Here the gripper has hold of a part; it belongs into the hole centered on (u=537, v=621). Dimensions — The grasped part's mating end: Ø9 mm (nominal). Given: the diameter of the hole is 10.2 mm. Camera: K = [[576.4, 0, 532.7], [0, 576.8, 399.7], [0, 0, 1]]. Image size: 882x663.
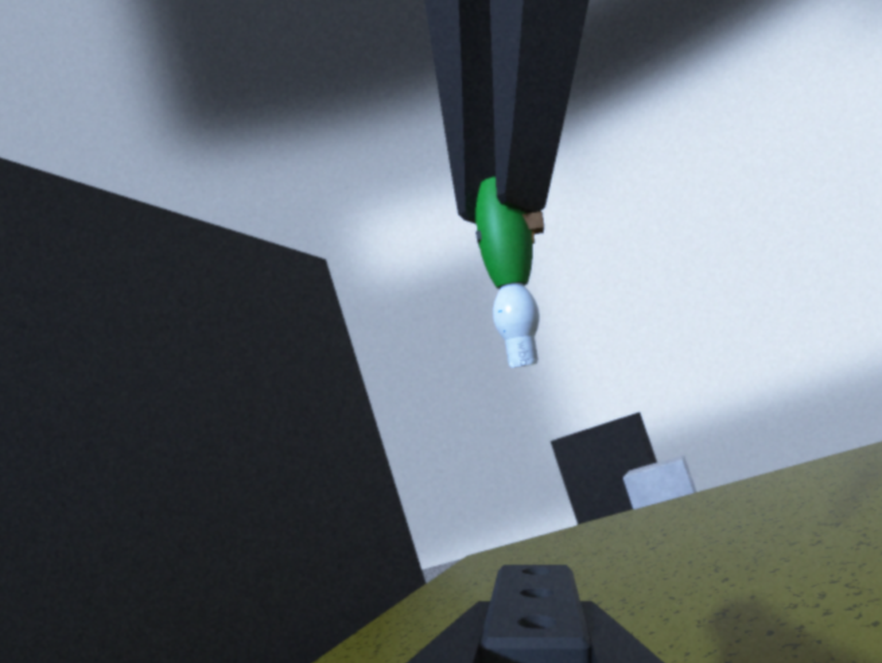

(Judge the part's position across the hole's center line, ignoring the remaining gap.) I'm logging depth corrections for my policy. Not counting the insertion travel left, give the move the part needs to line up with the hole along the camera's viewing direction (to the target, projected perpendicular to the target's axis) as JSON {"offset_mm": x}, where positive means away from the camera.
{"offset_mm": -17}
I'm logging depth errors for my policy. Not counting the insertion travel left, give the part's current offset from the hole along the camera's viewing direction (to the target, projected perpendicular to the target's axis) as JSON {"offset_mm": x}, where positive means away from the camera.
{"offset_mm": 17}
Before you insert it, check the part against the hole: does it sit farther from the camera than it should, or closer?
Farther
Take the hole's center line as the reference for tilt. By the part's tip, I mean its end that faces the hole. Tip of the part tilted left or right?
Right
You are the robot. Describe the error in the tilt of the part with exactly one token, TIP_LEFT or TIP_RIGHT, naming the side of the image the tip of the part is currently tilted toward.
TIP_RIGHT
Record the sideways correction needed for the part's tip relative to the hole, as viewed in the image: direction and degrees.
Left, 8°
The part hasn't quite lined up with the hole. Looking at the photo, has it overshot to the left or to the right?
It has overshot to the left.
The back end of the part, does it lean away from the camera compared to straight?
No
